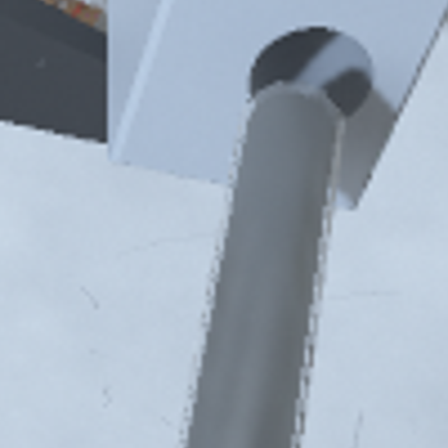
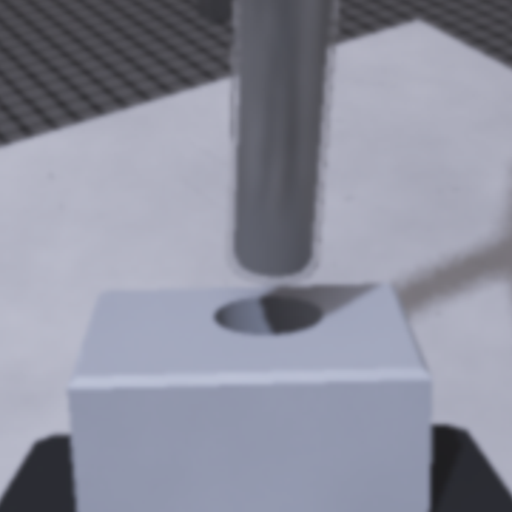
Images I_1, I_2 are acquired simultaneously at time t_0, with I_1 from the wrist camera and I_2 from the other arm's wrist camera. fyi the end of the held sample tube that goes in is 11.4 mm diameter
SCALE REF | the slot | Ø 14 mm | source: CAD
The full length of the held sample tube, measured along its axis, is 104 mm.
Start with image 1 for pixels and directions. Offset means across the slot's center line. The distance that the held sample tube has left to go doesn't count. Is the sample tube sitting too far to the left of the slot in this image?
Yes
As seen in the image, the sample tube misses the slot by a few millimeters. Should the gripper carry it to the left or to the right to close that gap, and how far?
To the right, 2.5 mm
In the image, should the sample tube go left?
No
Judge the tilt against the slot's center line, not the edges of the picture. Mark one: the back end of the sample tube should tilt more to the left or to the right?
right
